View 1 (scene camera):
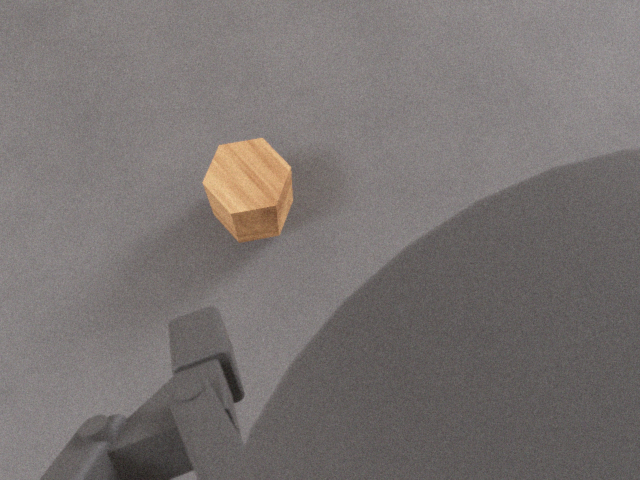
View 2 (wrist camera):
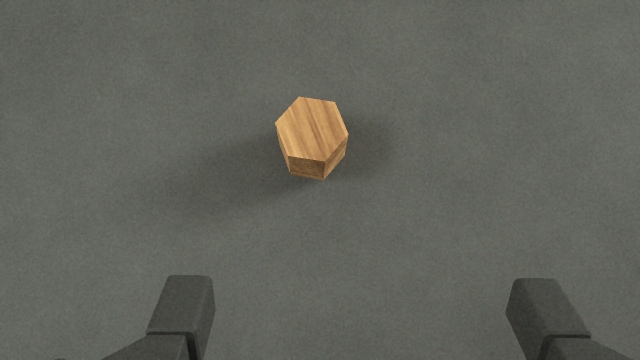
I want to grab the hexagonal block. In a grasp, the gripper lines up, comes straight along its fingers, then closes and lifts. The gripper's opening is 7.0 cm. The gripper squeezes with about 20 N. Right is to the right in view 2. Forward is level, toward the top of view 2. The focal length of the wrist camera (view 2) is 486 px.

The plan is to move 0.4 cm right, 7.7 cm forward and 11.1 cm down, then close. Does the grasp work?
Yes.

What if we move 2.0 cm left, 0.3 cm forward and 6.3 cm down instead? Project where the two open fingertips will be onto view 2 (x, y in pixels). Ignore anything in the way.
(193, 292) and (385, 293)
